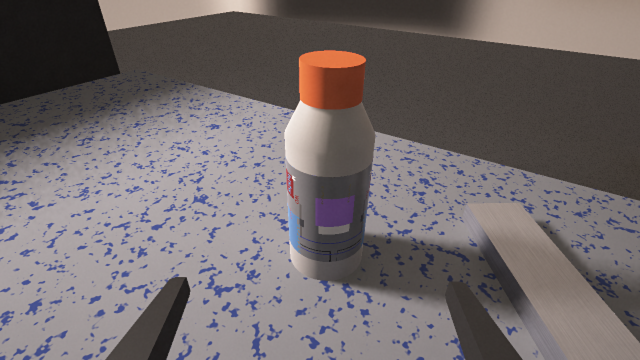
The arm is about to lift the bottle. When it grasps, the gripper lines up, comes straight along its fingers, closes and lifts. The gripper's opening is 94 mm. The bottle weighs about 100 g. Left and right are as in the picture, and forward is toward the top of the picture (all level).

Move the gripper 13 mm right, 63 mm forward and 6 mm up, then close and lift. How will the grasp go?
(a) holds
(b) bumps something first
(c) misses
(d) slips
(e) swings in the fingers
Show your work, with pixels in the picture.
Open fingertips: (252, 176) and (437, 179)
Their height above the table: 56 mm
Way in: clear.
The fingers overlap it by 19 mm from their tips.
Width at the pads: 42 mm
Once gripped, the pads press on it about 10° from head-on.
Weight: about 100 g
Center of mass: (328, 184)
The pads can hold that.
Answer: a
